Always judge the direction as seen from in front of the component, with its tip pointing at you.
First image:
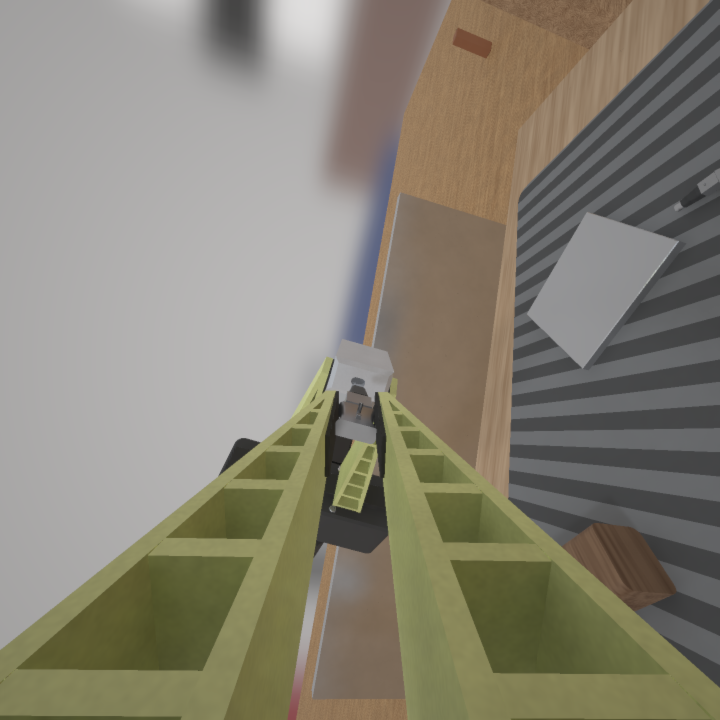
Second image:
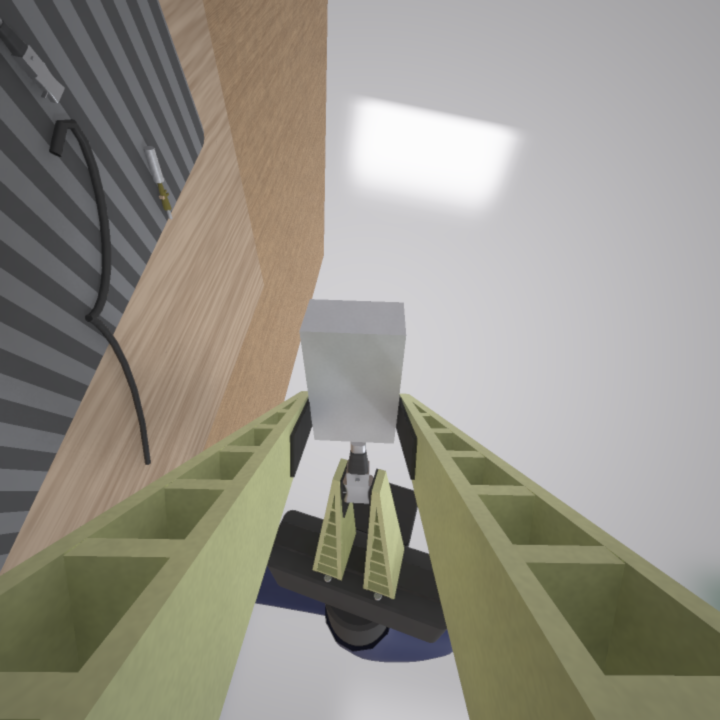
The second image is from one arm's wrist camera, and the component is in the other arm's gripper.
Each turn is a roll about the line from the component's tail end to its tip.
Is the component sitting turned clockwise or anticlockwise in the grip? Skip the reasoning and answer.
anticlockwise

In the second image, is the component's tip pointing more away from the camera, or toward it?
toward

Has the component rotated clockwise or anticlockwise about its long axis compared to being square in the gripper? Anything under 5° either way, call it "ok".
anticlockwise
